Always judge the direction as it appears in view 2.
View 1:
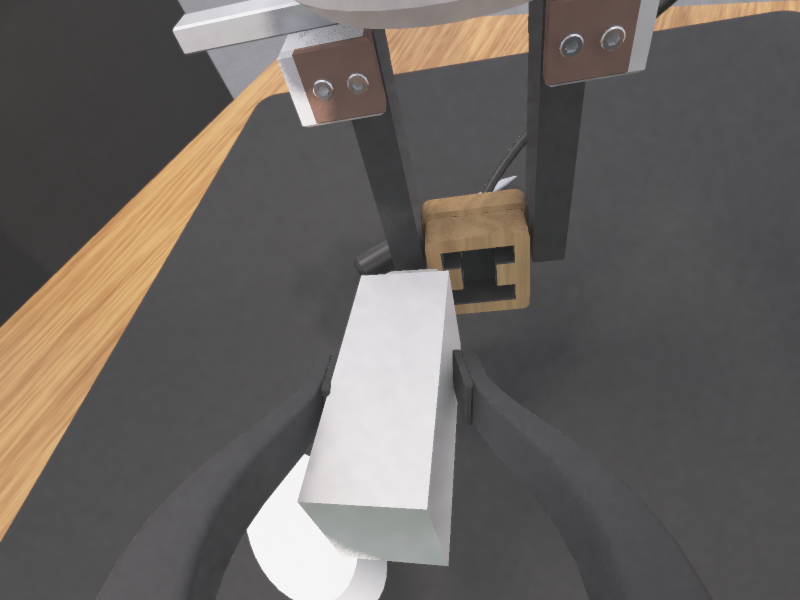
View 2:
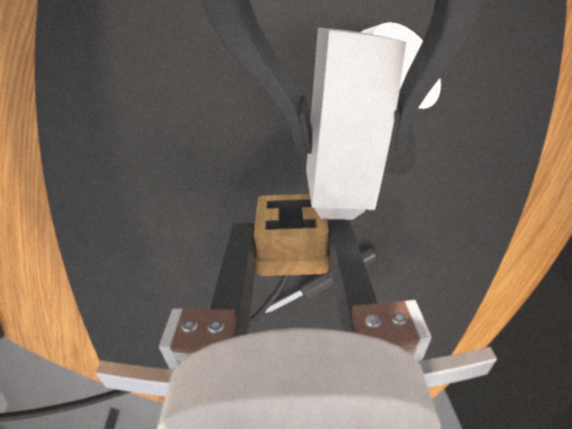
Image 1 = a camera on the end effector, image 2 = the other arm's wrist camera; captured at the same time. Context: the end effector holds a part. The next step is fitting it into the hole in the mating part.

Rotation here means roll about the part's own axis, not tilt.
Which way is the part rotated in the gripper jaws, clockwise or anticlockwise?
anticlockwise
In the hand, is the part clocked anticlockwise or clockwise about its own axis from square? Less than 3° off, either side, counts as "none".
anticlockwise
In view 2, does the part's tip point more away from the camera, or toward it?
away
